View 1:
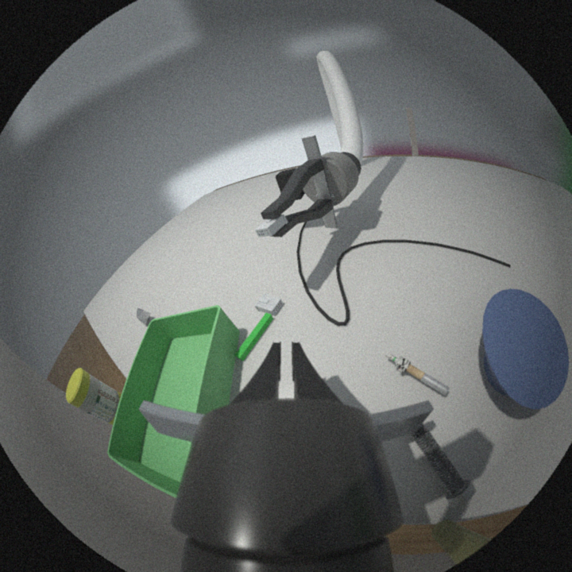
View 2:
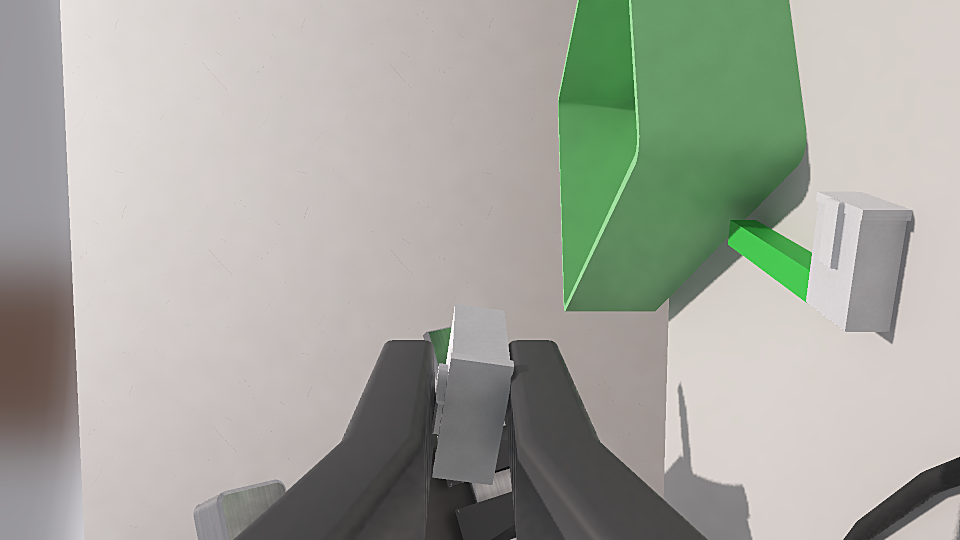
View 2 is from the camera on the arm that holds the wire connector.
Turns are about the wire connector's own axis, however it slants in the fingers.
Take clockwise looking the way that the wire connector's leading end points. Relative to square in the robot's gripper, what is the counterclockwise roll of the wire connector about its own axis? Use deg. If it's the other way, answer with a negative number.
-8.5
